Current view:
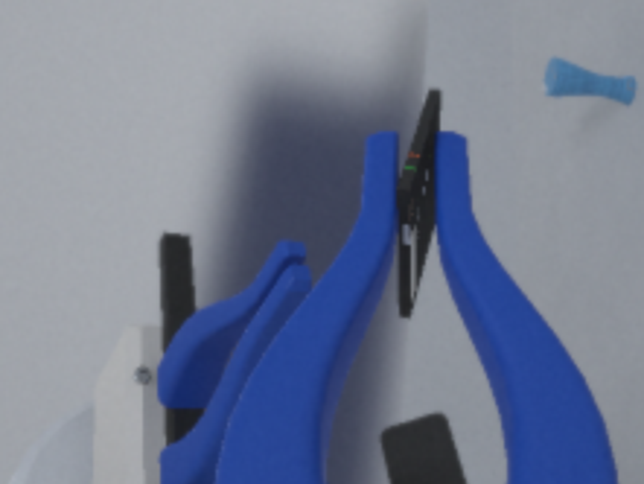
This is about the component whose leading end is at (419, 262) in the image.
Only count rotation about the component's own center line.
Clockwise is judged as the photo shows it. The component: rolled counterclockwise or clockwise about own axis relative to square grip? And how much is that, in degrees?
Clockwise, 13°
